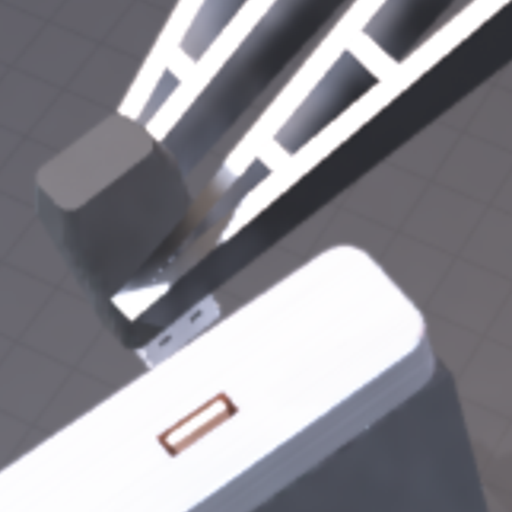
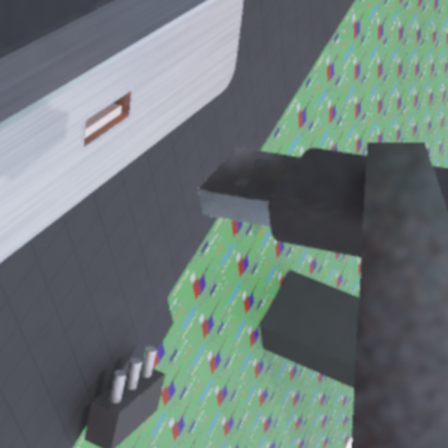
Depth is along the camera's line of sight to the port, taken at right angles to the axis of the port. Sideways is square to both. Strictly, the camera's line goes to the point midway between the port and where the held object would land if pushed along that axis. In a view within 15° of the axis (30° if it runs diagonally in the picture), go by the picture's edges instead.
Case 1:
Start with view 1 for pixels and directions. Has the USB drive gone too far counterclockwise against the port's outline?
Yes

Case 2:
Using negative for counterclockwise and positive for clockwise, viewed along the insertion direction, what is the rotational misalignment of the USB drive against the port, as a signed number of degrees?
-5°

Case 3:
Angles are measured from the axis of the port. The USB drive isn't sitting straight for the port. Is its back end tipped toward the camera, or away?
Toward

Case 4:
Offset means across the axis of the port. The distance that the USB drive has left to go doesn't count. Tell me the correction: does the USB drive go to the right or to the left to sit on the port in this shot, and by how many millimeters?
To the left, 4.1 millimeters

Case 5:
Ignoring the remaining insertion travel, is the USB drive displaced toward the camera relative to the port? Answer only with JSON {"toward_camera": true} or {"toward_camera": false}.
{"toward_camera": false}
